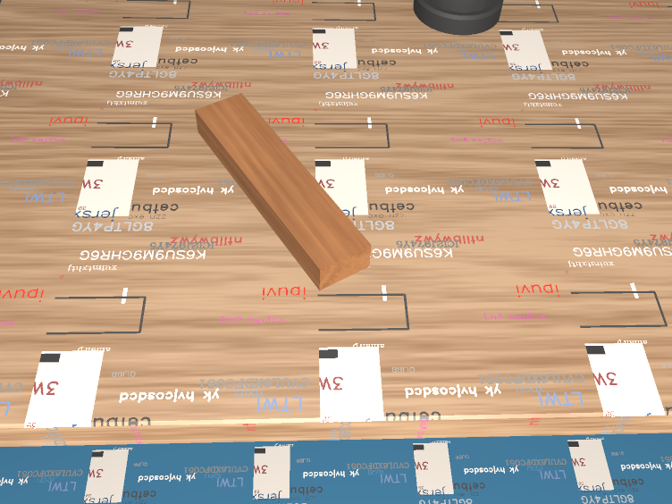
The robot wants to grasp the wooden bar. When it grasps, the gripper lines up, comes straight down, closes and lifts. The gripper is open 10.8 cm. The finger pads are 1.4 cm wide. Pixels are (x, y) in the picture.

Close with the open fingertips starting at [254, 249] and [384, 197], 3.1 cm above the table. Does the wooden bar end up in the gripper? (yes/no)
no
